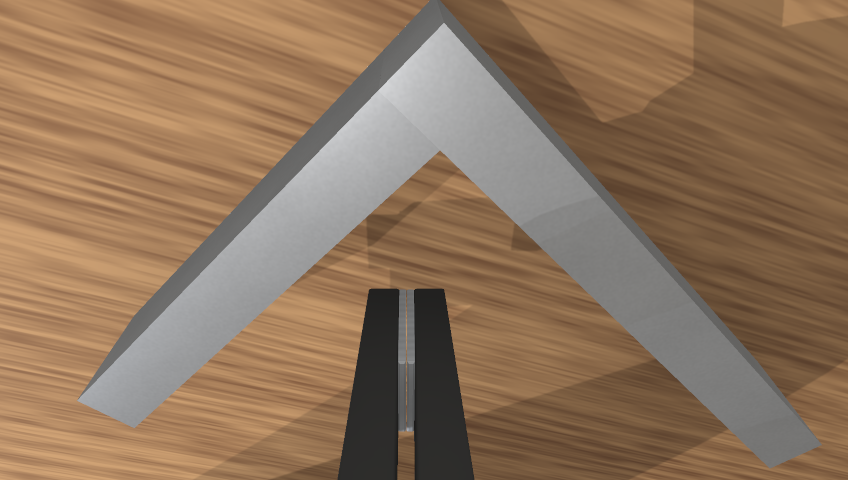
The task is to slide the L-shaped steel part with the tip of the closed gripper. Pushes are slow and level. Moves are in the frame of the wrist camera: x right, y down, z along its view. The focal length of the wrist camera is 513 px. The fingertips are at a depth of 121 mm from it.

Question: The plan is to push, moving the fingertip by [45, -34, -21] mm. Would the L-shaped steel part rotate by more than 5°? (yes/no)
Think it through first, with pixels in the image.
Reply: The push goes from [406, 323] to [631, 165].
In the image, it goes mostly right.
The center of mass is at [477, 263]. Projected to the push's height, it's at [479, 270].
The push's line passes through the center of mass.
Pushing right, through the center of mass, slides it with almost no turn.
Answer: no

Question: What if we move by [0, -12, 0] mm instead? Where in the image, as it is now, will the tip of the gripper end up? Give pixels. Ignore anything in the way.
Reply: [406, 272]

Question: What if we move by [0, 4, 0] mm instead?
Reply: [406, 340]
